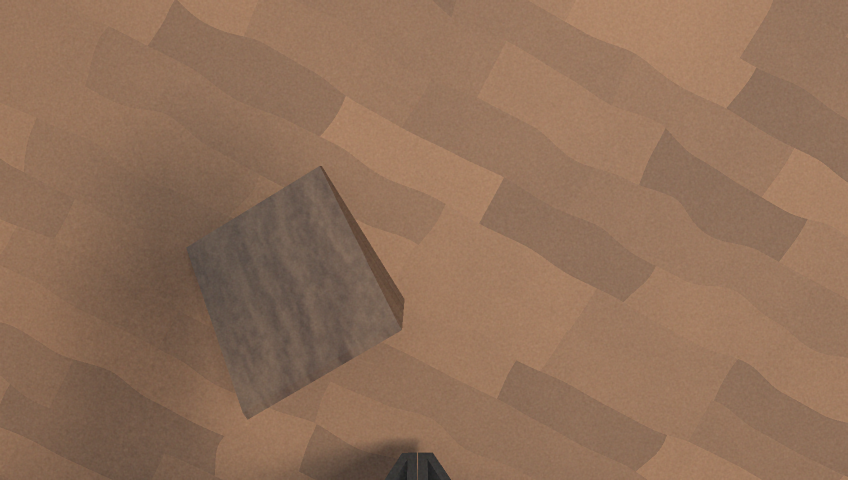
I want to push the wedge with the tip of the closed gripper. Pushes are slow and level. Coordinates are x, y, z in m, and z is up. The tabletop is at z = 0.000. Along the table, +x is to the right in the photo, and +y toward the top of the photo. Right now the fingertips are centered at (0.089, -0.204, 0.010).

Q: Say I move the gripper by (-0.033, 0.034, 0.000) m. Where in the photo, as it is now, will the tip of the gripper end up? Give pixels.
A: (289, 354)

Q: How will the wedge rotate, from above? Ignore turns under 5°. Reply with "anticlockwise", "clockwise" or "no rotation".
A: clockwise
